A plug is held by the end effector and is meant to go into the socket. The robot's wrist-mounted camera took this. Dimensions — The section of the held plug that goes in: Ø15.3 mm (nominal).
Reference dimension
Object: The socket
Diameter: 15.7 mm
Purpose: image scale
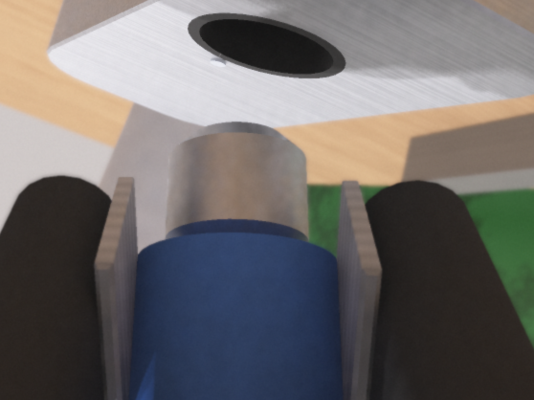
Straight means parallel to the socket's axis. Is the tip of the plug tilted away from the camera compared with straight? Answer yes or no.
yes
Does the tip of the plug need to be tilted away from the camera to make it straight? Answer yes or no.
no
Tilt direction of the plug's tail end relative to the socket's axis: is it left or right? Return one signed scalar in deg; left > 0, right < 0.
-13
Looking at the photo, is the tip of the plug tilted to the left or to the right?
To the left.
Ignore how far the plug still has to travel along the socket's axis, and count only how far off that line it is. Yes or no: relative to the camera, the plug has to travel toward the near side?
Yes
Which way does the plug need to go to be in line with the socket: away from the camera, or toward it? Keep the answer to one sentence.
It needs to go toward the camera.
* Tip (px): (237, 141)
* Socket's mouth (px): (265, 47)
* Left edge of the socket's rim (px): (199, 31)
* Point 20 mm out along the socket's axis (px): (221, 216)
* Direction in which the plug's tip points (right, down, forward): [0.04, -0.90, 0.43]
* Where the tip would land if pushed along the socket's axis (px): (261, 51)
